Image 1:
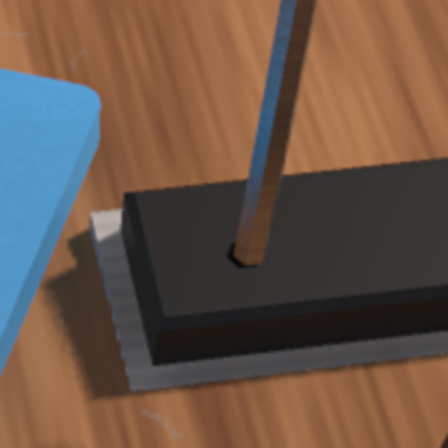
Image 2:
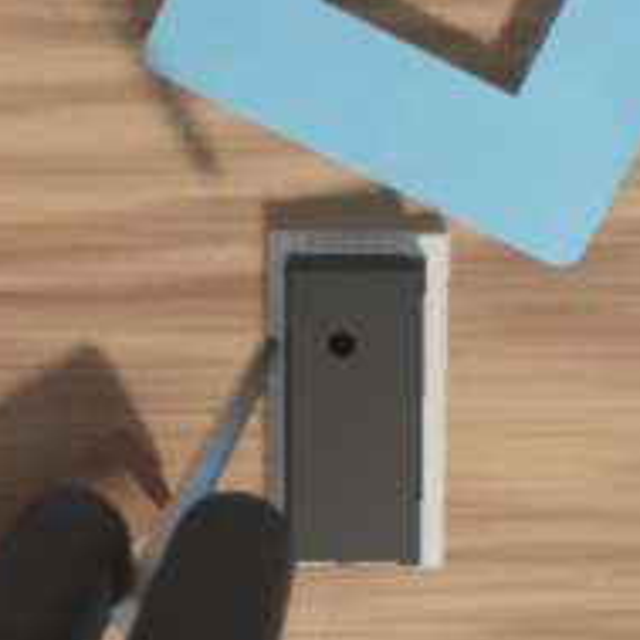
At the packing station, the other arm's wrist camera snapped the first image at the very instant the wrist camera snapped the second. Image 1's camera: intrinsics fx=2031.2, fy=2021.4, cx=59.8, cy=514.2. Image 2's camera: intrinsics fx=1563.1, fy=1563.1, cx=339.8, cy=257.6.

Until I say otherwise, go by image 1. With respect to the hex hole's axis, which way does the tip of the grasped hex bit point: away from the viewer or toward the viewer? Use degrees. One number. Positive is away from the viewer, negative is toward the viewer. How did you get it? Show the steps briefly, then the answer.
If it were straight, the grasped hex bit would be seen about 39° from end-on
It's seen about 38° from end-on
Its back end leans 39 - 38 = 1° toward the viewer, so its tip points away from the viewer
Answer: +1
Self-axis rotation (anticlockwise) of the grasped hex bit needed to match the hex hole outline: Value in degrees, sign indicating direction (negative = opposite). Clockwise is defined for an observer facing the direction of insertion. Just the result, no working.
0
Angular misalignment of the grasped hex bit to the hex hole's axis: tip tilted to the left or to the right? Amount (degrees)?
1° left
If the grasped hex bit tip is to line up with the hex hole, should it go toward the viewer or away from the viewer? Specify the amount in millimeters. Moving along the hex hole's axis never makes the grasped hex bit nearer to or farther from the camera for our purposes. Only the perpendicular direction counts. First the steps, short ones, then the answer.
Image 1: tip at (250, 253), hex hole at (244, 254)
Image 2: tip at (269, 346), hex hole at (341, 344)
Let g be the gap along the axis, d the offset away from image 1's camera, and s the offset to the right in image 1
s ≈ 0.6 mm
In image 1 it looks 0.2 mm out along the axis: 0.63 g + 0.77 d = 0.2
In image 2 it looks -8.7 mm across the axis (right is positive): 0.99 d - 0.14 s = -8.7
Solving: g = 11.0 mm, d = -8.7 mm
Answer: 8.7 mm away
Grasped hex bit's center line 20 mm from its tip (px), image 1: (277, 115)
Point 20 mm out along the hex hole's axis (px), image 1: (267, 121)
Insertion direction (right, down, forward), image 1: [-0.03, 0.52, 0.85]
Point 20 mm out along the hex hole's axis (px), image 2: (332, 388)
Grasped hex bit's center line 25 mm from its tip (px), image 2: (238, 406)
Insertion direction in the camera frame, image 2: [0.06, -0.20, 0.98]
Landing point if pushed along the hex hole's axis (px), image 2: (277, 325)
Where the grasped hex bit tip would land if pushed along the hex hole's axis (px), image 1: (238, 321)
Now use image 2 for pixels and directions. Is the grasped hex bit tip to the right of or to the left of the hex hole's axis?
Left
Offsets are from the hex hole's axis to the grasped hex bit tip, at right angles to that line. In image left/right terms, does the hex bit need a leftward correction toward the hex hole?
No
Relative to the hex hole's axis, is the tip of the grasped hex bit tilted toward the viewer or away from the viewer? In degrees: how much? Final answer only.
1° toward
